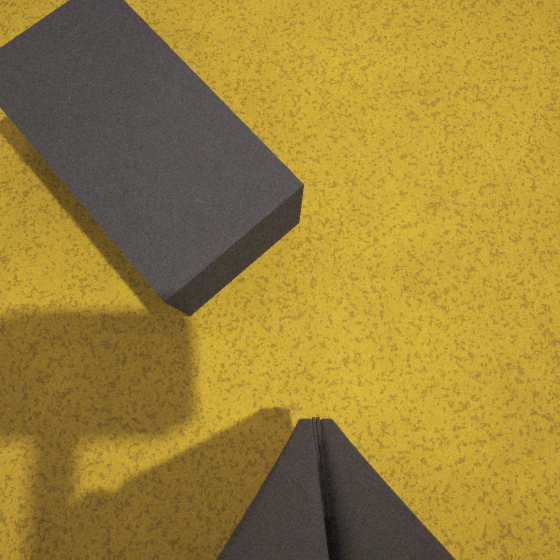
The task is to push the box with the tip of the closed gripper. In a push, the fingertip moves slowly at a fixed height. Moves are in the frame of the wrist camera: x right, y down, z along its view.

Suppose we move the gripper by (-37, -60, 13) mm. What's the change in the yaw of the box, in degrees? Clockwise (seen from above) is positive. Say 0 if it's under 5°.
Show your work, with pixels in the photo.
The push goes from (314, 436) to (196, 235).
In the photo, it goes mostly up.
The center of mass is at (147, 152). Projected to the push's height, it's at (139, 139).
The push's line passes through the center of mass.
Pushing up, through the center of mass, slides it with almost no turn.
Answer: 0

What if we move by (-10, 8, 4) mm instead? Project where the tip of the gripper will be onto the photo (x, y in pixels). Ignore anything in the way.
(281, 460)

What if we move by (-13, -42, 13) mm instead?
(271, 291)

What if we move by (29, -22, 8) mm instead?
(404, 355)
